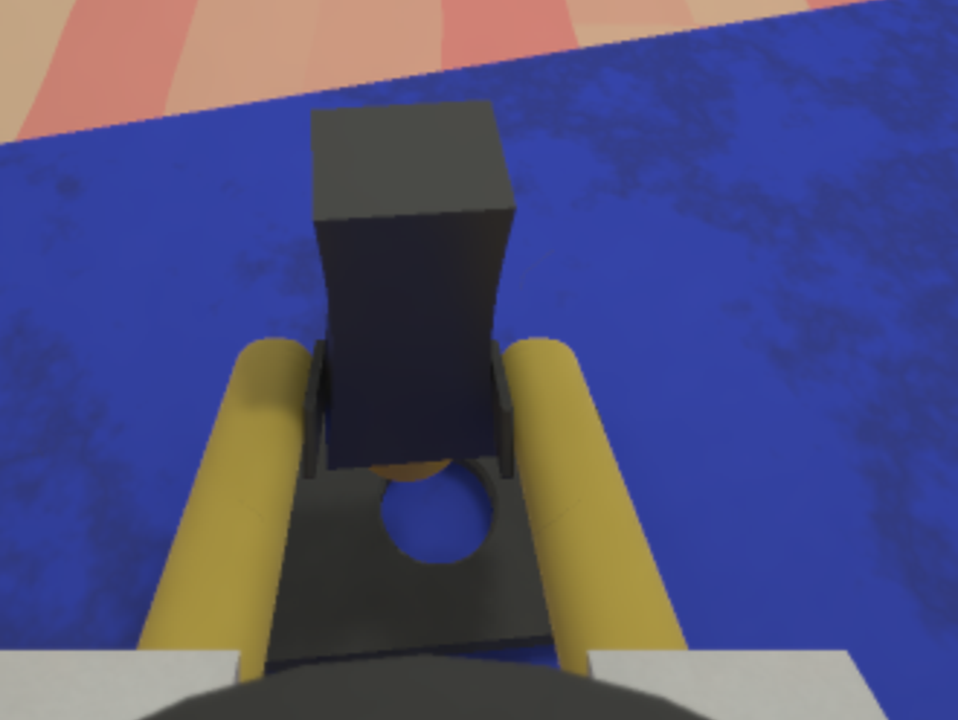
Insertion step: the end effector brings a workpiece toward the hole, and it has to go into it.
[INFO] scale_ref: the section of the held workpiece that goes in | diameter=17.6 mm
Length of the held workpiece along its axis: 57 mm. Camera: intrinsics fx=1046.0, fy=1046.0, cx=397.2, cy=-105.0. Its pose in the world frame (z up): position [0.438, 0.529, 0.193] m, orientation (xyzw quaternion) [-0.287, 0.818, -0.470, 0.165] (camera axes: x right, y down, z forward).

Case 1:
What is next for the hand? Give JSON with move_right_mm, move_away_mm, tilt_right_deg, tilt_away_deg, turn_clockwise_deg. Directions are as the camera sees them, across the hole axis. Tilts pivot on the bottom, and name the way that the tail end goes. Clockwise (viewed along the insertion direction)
{"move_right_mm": 5.4, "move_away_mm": 8.1, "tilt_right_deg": 0, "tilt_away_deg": 0, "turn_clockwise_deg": 0}
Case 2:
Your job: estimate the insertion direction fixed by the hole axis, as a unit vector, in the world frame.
[0.00, 0.00, -1.00]
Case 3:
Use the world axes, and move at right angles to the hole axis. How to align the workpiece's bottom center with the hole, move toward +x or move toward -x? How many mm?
+x, 0.4 mm
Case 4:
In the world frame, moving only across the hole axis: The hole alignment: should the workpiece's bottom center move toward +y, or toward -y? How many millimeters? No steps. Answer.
-y, 9.7 mm
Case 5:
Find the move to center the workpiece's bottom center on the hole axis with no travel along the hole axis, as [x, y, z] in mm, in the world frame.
[0.4, -9.7, 0.0]
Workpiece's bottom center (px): [405, 428]
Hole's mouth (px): [437, 502]
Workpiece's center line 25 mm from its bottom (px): [406, 321]
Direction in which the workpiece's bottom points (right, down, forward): [0.00, 0.87, 0.50]
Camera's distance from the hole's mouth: 21.4 cm
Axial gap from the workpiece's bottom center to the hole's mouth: 33.6 mm
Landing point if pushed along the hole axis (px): [405, 548]
